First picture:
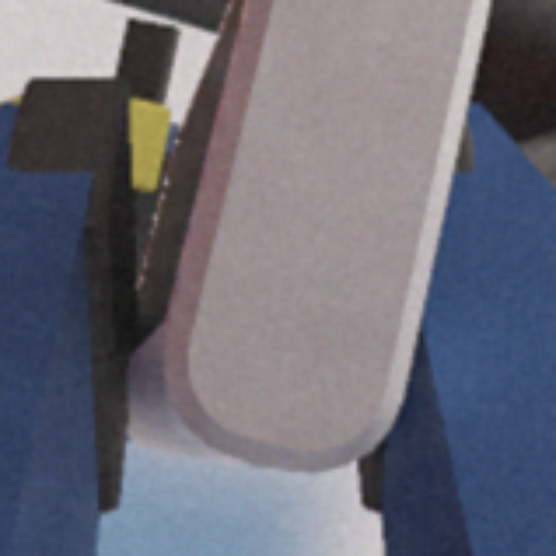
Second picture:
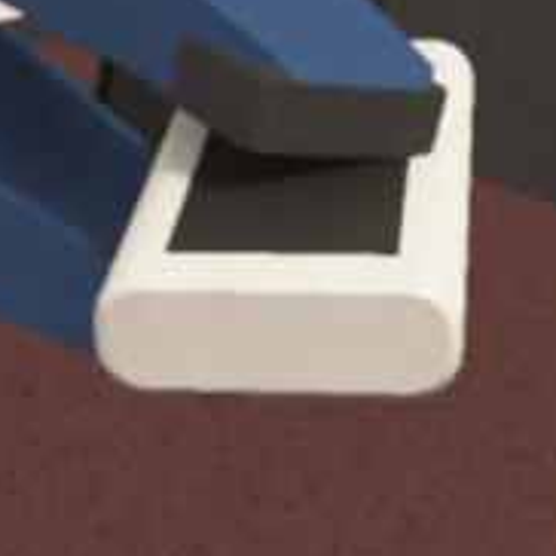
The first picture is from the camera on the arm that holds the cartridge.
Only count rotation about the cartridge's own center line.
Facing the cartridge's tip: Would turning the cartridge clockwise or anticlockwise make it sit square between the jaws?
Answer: clockwise
